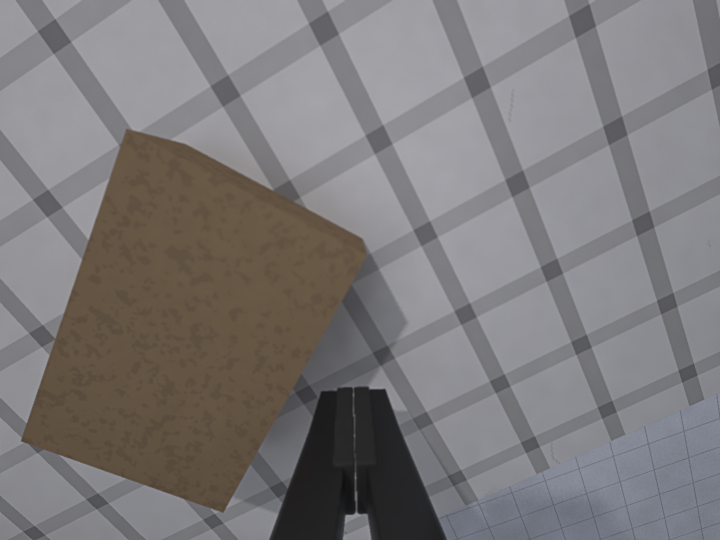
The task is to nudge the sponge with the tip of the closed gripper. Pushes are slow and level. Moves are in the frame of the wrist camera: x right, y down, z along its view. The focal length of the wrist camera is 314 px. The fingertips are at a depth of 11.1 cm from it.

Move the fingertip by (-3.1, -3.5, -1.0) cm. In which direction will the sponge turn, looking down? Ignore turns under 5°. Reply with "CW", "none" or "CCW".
CCW
